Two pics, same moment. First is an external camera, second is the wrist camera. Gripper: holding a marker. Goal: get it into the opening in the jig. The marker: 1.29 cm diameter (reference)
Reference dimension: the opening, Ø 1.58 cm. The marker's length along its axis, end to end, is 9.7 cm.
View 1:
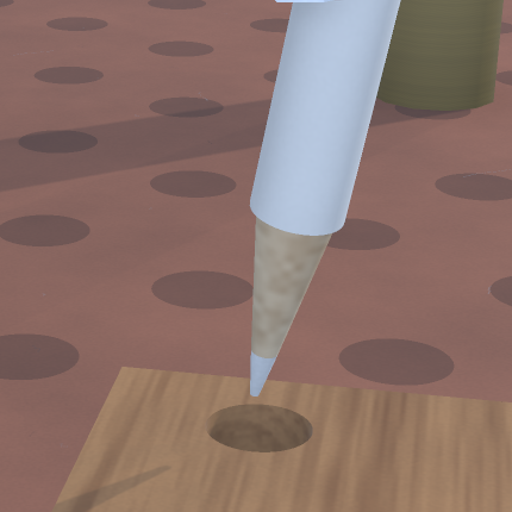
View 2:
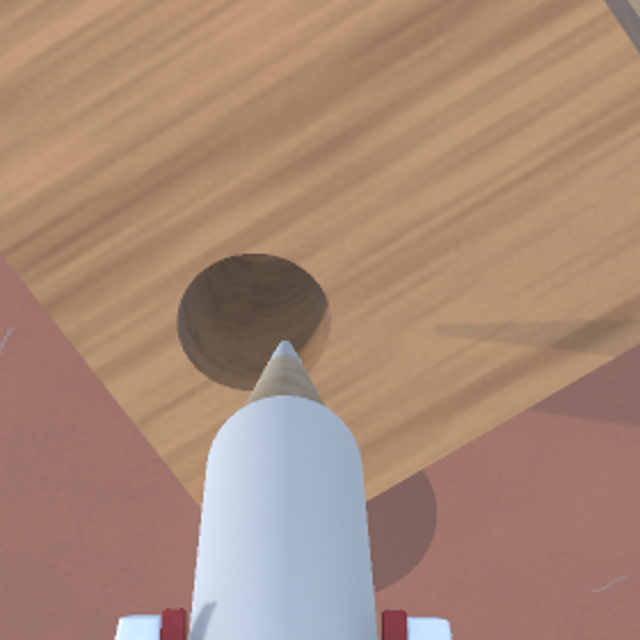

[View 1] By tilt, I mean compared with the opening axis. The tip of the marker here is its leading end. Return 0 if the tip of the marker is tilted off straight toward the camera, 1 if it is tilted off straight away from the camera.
1
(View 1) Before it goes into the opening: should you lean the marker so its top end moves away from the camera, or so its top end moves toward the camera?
away
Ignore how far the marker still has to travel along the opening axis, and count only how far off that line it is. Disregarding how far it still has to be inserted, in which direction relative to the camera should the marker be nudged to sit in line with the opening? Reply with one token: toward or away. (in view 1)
away
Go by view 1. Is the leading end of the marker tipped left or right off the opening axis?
Left
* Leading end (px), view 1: [254, 394]
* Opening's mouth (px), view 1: [258, 427]
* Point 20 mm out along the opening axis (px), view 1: [264, 302]
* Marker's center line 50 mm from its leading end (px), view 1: [329, 73]
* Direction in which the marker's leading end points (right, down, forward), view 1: [-0.14, 0.84, 0.53]
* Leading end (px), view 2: [285, 347]
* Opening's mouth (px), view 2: [254, 323]
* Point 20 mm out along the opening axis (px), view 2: [249, 437]
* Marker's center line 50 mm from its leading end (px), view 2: [283, 585]
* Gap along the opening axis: 7.0 mm
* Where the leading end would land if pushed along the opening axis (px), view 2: [285, 309]
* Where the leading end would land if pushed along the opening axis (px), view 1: [252, 437]
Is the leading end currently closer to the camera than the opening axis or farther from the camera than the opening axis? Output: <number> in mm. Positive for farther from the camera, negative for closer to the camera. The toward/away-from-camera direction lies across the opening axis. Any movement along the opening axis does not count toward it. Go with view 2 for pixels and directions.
-1.6
